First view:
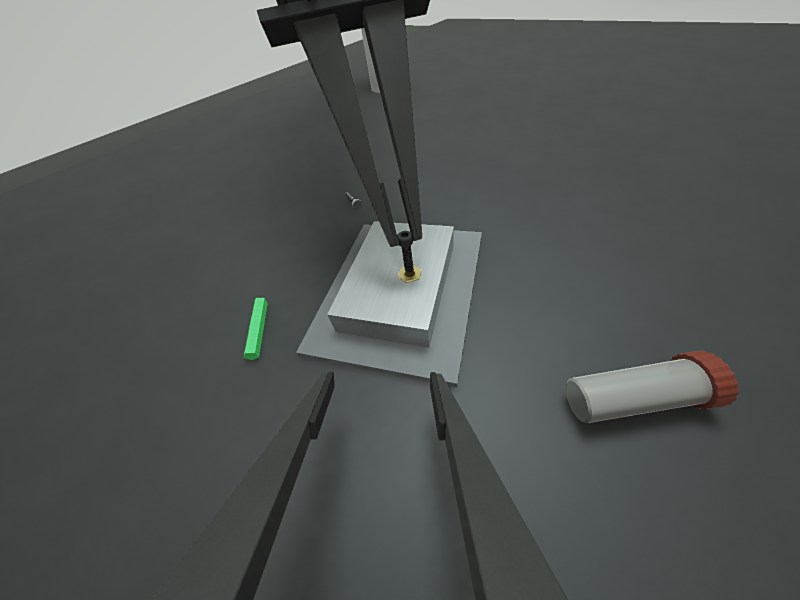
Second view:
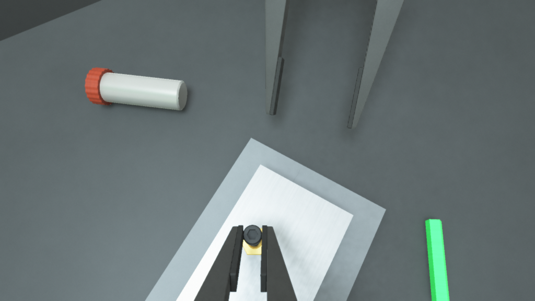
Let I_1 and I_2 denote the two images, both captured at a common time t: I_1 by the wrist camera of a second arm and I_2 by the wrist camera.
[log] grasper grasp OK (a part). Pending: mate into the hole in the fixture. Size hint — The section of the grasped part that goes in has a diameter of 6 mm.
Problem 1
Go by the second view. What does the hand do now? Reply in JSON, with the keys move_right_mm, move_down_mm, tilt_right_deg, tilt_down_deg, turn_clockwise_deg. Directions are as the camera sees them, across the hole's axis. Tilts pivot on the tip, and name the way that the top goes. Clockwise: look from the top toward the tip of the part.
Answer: {"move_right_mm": 0.0, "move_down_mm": -0.1, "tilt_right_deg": 0, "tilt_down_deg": 0, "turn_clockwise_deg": 0}
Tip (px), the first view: [409, 269]
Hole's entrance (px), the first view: [409, 272]
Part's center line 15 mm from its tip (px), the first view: [406, 252]
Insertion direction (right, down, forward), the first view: [0.13, 0.65, 0.75]
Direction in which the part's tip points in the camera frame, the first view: [0.13, 0.65, 0.75]
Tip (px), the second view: [254, 240]
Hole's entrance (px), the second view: [254, 241]
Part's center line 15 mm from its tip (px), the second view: [253, 237]
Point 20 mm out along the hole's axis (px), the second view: [253, 237]
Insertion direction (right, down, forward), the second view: [0.00, 0.37, 0.93]
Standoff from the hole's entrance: 2.3 mm
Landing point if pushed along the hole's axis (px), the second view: [254, 241]
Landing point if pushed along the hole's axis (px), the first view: [409, 272]
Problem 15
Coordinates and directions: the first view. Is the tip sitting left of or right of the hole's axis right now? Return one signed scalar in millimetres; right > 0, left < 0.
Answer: 0.0
